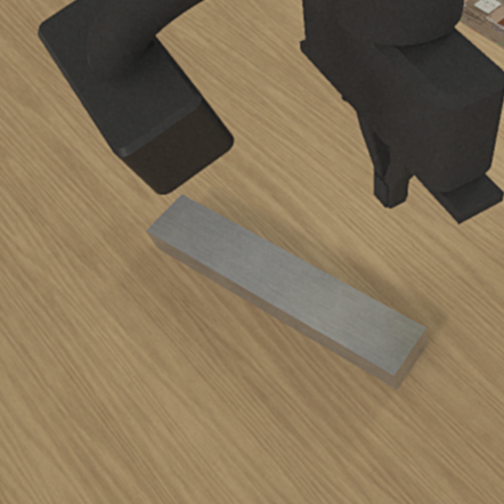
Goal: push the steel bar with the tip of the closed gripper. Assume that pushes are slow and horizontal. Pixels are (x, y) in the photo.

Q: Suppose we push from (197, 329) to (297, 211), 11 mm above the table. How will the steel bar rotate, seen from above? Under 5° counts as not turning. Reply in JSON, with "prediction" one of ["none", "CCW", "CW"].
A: {"prediction": "CW"}
